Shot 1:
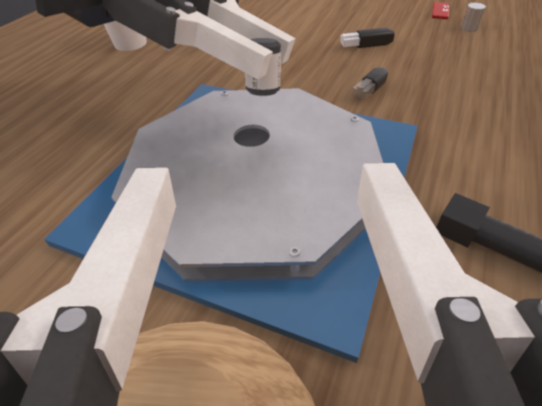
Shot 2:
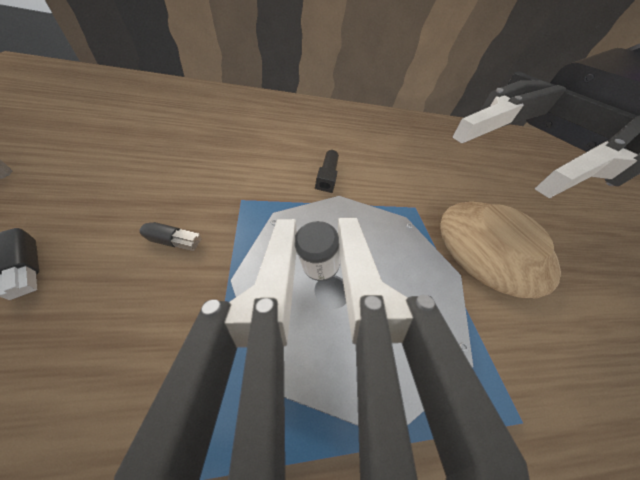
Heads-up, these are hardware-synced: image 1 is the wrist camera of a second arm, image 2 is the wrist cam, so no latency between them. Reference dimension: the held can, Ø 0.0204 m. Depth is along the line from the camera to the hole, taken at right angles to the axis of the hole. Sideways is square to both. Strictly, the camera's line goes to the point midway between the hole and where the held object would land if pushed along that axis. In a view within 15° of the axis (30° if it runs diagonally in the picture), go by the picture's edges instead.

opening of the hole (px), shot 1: [251, 135]
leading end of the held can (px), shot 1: [262, 92]
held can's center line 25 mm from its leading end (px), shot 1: [262, 47]
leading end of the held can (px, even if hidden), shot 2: [321, 265]
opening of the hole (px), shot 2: [332, 290]
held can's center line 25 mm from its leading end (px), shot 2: [316, 241]
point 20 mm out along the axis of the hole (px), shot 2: [339, 276]
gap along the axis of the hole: 25 mm
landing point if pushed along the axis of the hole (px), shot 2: [315, 284]
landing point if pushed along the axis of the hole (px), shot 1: [264, 127]
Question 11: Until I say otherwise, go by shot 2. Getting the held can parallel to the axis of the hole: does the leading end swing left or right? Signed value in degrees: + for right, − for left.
-12
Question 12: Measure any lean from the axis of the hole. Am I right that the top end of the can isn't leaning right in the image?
Yes
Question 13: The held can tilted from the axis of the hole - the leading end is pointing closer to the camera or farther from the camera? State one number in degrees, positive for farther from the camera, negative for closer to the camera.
10
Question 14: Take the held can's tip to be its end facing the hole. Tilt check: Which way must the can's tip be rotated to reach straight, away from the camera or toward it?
The tip must be rotated 10° toward the camera.
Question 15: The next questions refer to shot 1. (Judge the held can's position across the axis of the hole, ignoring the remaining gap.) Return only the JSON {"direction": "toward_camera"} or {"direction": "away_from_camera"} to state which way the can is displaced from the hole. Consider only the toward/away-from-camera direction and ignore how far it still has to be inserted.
{"direction": "away_from_camera"}
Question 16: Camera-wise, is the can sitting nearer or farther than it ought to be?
farther
